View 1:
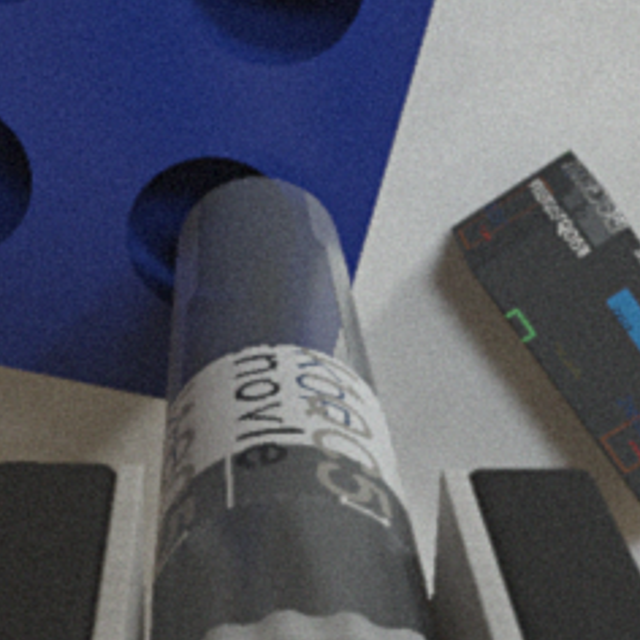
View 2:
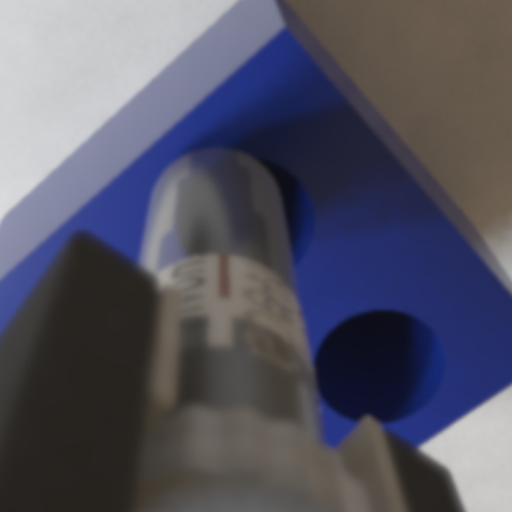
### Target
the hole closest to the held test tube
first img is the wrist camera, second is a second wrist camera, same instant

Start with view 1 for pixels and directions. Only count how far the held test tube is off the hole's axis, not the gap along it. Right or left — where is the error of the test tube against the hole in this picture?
Right
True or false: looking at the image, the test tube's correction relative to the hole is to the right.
False
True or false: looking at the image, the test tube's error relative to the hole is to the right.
True
